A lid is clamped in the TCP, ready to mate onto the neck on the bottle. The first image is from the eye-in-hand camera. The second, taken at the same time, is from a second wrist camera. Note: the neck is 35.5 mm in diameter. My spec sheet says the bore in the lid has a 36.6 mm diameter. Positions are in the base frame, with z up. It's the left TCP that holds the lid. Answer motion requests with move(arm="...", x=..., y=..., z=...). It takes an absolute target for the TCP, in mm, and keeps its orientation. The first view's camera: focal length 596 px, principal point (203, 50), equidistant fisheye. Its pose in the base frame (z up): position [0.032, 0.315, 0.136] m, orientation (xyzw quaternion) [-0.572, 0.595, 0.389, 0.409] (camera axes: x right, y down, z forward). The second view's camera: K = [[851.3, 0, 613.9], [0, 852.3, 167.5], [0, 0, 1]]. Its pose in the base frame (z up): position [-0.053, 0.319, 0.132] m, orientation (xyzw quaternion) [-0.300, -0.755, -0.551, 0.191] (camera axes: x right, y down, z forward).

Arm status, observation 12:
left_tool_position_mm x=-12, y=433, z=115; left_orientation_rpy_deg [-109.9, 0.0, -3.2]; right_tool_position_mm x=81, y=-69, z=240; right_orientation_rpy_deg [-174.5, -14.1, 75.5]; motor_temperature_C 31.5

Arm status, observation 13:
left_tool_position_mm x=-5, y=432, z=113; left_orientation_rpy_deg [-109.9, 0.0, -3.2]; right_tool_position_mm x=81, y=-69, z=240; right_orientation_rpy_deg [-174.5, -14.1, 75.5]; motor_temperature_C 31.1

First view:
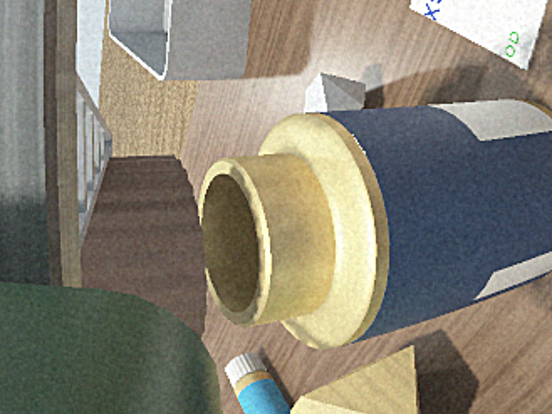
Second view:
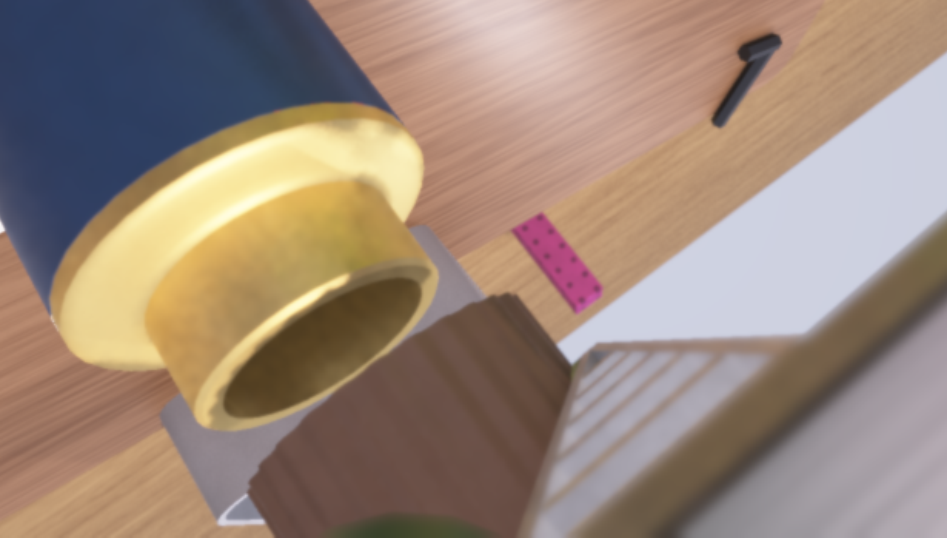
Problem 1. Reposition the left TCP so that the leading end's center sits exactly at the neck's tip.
move(arm="left", x=-2, y=428, z=103)
